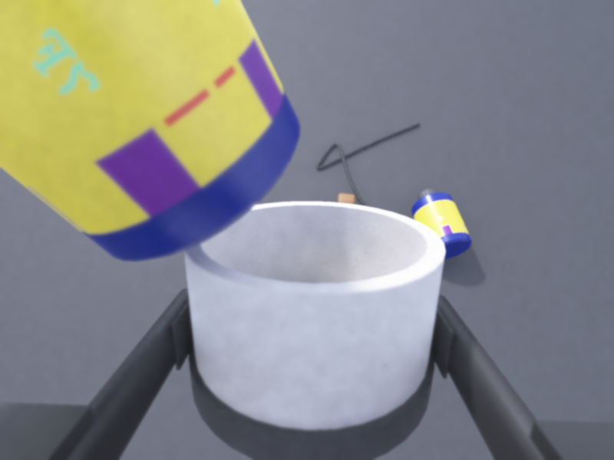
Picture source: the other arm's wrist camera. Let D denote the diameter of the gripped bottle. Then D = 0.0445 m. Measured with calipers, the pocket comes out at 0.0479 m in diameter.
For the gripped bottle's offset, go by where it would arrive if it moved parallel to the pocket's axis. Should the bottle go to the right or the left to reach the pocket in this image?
The right
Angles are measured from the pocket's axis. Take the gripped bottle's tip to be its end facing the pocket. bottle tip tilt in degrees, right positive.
28
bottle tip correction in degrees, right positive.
-28
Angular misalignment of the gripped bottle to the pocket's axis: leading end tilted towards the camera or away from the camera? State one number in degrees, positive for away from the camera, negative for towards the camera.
21
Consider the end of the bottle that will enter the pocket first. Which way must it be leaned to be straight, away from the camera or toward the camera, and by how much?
Toward the camera, 21°
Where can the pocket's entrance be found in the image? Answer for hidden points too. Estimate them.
[313, 232]
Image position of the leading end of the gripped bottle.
[205, 179]
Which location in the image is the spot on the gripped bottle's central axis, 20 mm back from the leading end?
[134, 90]
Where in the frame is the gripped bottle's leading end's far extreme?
[201, 142]
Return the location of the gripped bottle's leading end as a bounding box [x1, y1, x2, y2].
[120, 120, 294, 258]
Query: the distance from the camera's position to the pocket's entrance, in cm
7.7 cm
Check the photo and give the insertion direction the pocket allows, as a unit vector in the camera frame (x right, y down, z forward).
[-0.02, 0.95, 0.32]
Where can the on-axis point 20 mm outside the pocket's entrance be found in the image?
[315, 138]
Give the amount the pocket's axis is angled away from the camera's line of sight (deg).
71
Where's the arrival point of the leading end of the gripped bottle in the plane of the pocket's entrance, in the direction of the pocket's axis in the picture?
[209, 233]
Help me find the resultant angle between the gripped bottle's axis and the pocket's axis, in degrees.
35
